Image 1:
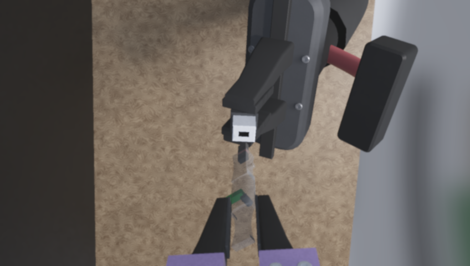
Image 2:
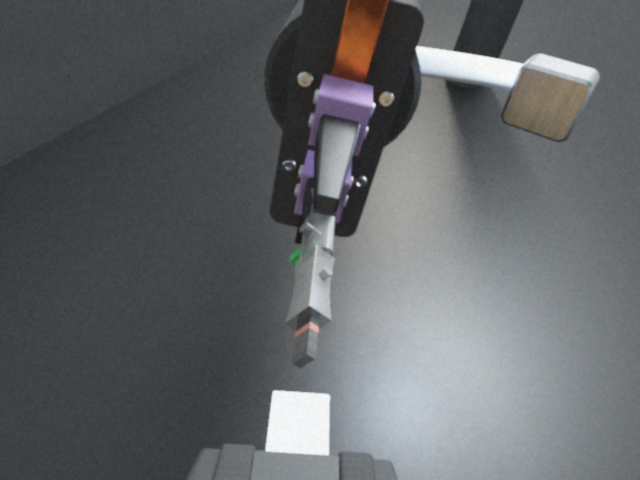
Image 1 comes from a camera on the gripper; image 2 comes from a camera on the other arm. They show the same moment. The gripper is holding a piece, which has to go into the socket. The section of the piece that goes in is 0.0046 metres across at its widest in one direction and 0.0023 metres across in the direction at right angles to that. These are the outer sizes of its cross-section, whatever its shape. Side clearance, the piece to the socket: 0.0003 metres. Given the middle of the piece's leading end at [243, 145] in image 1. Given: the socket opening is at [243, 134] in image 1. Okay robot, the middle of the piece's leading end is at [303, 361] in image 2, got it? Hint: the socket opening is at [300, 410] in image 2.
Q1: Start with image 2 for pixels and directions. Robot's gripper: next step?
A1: Twist the piece 38° clockwise, as seen from its rear end. Then slide it straight in.
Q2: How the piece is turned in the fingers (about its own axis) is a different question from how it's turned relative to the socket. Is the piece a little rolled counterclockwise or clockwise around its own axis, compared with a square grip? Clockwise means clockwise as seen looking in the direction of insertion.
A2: counterclockwise
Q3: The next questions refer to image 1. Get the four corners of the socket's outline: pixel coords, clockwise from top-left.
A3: [238, 131], [249, 132], [248, 136], [238, 136]
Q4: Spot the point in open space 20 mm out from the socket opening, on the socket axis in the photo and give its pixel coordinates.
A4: [243, 157]
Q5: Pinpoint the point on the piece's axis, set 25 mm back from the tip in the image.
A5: [243, 176]
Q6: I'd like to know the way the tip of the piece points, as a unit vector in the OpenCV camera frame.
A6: [0.02, -0.50, 0.87]
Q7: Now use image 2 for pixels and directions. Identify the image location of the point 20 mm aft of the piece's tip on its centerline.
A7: [311, 287]
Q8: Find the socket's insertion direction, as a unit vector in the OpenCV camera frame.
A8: [-0.03, 0.63, -0.77]
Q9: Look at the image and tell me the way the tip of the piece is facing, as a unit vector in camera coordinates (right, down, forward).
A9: [-0.07, 0.63, -0.77]
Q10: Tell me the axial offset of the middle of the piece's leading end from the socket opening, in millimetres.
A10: 10.4
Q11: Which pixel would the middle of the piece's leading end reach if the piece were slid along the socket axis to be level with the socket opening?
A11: [299, 411]
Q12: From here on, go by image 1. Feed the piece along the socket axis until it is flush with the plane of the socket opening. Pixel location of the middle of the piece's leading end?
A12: [243, 134]
